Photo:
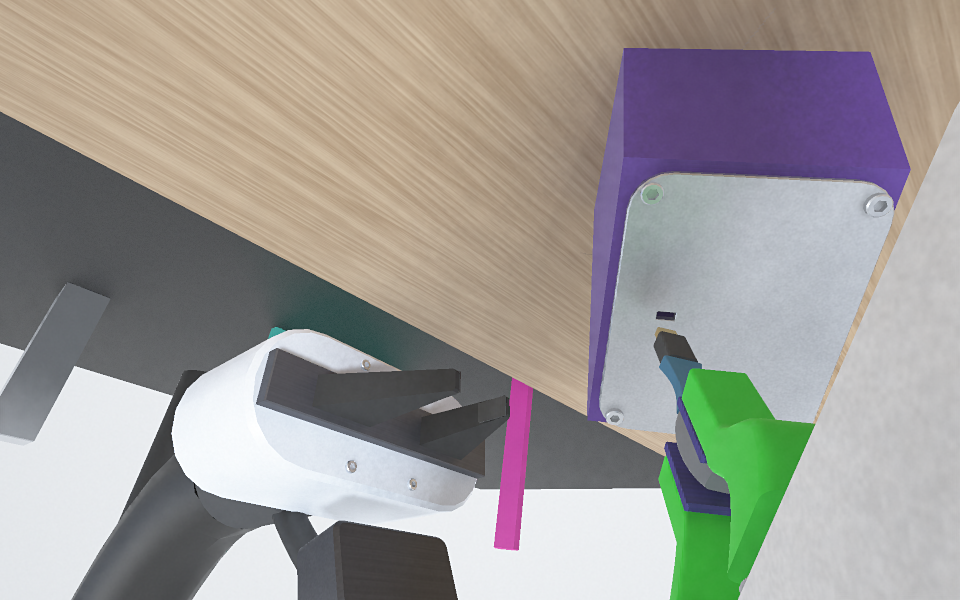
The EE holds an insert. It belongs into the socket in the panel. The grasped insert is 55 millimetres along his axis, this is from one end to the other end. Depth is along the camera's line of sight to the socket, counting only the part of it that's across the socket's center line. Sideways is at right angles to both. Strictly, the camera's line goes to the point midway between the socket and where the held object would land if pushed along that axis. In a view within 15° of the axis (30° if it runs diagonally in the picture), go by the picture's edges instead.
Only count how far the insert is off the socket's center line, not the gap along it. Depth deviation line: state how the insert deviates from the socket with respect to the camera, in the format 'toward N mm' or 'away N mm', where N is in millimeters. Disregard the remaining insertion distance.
toward 1.2 mm
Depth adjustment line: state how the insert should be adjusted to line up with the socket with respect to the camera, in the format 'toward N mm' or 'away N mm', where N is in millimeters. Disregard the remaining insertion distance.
away 1.2 mm
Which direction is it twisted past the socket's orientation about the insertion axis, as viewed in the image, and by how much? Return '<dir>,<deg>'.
clockwise,11
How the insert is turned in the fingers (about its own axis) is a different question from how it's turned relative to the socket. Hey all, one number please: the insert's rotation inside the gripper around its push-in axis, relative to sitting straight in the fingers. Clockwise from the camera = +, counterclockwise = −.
9°
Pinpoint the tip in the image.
(664, 332)
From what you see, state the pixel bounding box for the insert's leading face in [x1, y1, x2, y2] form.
[654, 326, 675, 337]
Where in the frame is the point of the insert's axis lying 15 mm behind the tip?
(678, 361)
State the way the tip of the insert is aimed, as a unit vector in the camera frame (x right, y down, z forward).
[0.09, -0.44, 0.89]
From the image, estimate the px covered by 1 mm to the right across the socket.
3.6
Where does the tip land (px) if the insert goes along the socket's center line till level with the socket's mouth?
(659, 314)
